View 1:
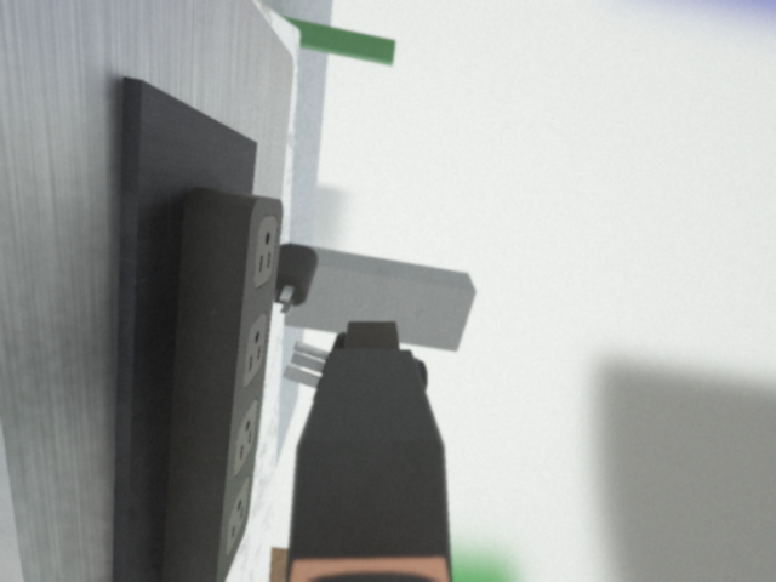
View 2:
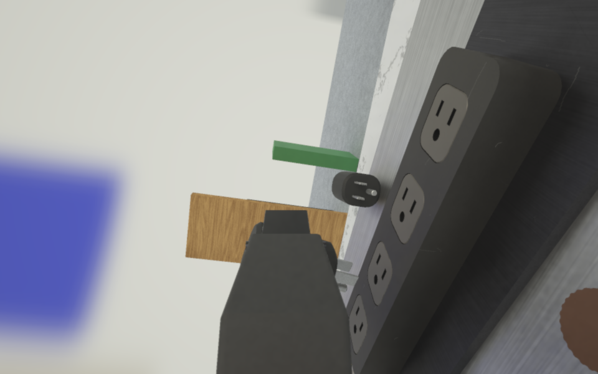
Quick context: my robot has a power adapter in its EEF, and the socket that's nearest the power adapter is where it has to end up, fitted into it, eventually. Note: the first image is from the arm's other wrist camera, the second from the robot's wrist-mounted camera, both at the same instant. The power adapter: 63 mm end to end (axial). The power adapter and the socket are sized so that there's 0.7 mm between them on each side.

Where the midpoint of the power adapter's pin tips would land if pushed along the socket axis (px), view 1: (251, 349)
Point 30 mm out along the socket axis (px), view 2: (331, 267)
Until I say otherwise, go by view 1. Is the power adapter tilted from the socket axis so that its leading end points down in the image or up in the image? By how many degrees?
Up, 11 deg
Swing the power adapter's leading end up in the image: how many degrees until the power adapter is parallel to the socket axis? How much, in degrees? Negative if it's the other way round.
-11
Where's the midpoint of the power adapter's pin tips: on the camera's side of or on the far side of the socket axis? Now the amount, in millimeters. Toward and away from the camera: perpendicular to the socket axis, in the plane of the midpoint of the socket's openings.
Camera's side, 7.3 mm
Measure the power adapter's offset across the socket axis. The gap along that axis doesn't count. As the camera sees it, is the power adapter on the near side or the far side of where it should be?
the near side
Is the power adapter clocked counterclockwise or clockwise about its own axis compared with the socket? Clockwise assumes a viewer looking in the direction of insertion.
Counterclockwise
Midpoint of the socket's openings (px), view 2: (378, 272)
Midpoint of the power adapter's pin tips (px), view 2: (349, 280)
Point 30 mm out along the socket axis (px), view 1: (316, 357)
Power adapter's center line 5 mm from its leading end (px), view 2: (342, 278)
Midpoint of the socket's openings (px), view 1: (256, 348)
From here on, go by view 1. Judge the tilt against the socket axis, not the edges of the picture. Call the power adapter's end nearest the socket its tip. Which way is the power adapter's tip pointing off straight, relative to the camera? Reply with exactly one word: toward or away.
toward
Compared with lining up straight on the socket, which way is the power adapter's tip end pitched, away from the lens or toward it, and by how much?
Toward the lens, 4°
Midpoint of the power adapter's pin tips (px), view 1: (291, 355)
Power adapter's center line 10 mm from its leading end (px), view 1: (311, 362)
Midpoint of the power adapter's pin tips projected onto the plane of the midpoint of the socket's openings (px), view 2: (380, 284)
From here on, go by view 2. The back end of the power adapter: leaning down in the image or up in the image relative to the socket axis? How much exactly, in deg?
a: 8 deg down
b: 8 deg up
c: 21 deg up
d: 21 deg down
b
